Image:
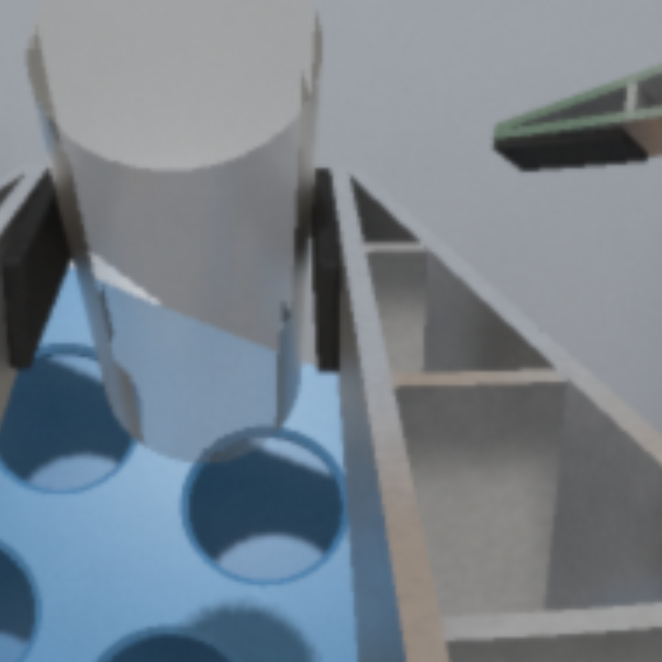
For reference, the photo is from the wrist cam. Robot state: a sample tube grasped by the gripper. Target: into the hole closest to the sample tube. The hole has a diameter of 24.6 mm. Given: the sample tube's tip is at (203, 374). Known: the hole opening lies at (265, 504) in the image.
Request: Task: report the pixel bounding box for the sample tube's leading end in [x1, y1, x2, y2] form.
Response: [115, 297, 291, 456]
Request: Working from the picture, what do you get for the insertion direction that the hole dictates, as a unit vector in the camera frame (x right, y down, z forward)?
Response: [0.00, 0.61, 0.79]
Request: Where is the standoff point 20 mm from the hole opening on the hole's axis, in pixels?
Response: (264, 467)
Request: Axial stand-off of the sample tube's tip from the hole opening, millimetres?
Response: 63.3 mm
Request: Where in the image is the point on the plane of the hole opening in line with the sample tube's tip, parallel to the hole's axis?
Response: (223, 518)
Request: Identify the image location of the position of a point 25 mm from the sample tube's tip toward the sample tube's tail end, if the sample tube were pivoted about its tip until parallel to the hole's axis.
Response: (190, 283)
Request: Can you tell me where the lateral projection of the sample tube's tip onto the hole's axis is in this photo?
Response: (260, 357)
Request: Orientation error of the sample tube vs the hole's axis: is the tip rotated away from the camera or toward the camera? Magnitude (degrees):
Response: 2° toward
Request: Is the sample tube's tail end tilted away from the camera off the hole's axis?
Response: yes
